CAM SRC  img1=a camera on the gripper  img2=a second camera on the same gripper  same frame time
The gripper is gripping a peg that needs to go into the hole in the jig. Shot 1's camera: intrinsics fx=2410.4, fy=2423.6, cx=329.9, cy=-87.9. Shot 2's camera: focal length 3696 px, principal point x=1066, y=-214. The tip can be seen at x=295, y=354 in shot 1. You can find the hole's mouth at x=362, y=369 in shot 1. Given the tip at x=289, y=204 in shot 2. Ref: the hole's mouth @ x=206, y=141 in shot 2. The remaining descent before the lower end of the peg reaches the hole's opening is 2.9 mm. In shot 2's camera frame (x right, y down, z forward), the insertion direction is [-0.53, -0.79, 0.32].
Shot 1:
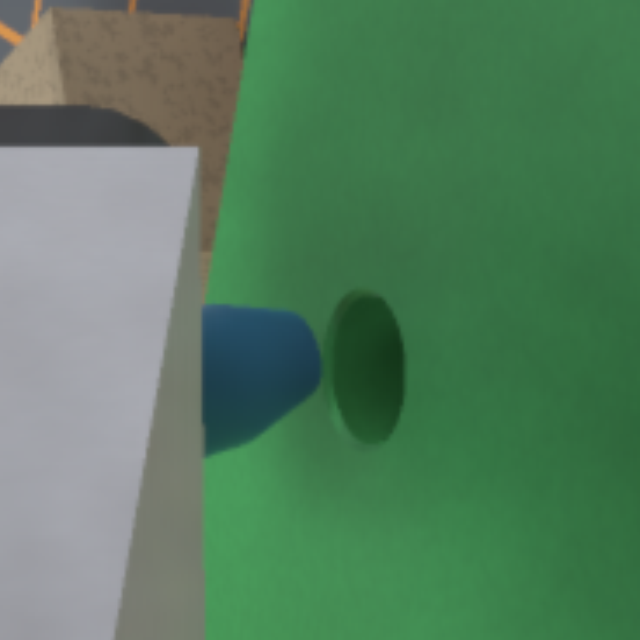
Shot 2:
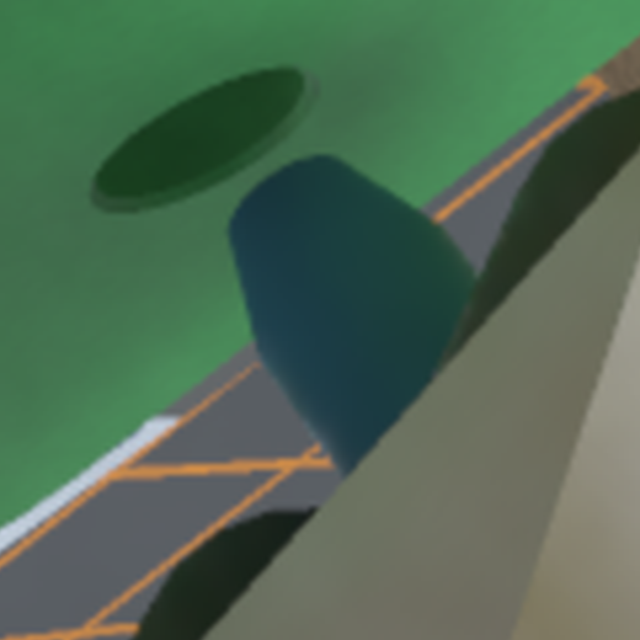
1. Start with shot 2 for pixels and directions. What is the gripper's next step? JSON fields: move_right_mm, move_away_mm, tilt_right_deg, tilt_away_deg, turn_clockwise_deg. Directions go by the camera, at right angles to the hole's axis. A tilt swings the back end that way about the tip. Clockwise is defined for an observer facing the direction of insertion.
{"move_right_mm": -1.5, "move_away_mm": -2.7, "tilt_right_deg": -5, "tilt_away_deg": 12, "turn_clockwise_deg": 0}

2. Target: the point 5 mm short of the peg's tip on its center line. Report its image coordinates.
x=355, y=296

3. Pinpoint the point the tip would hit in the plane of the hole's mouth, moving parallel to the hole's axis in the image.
x=254, y=143

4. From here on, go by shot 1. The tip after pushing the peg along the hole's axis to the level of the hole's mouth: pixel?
x=336, y=353

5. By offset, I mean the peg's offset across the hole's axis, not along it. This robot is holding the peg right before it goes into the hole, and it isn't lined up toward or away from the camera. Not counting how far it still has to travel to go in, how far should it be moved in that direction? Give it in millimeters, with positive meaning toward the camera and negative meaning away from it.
+3.0 mm

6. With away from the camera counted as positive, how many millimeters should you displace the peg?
-3.0 mm
